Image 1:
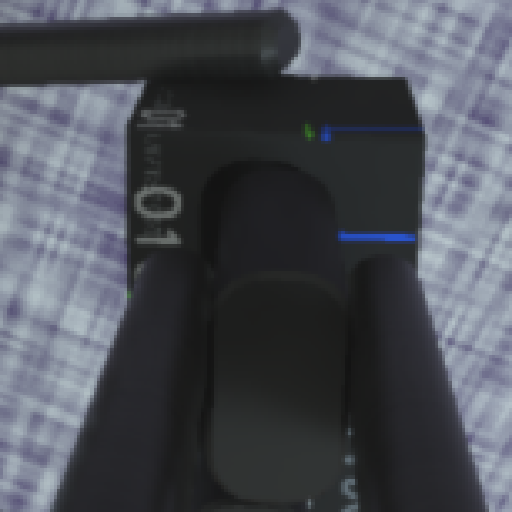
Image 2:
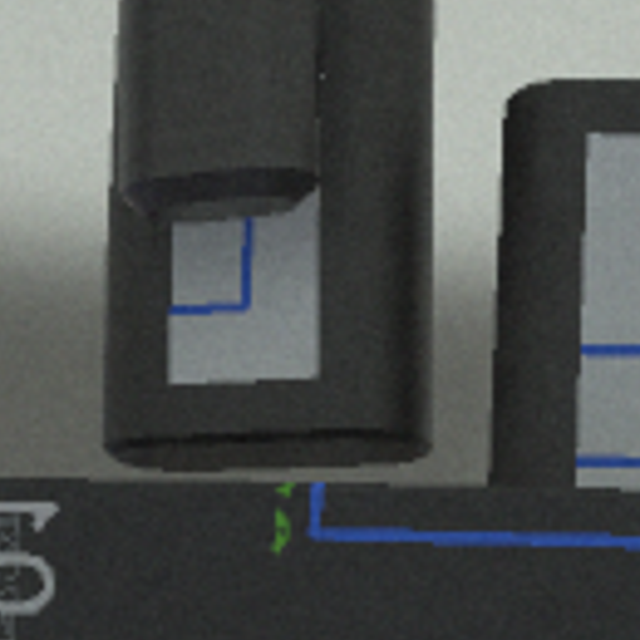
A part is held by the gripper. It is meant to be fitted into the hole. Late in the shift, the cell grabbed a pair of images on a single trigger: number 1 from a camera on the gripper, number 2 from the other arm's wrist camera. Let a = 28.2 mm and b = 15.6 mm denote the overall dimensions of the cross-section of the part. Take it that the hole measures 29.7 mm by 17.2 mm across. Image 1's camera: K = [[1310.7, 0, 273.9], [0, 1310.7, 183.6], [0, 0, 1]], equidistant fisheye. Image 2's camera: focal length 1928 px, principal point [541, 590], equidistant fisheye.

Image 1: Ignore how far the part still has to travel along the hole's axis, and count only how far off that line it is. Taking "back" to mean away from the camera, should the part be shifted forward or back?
back
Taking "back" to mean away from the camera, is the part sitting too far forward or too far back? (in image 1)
too far forward
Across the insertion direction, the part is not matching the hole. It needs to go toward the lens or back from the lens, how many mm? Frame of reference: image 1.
Back from the lens, 1.1 mm.
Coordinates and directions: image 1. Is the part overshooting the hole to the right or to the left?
right
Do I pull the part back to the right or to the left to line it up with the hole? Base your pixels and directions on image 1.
left
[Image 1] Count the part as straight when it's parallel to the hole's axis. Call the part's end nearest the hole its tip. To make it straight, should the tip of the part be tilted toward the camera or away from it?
The tip should be tilted 3° toward the camera.
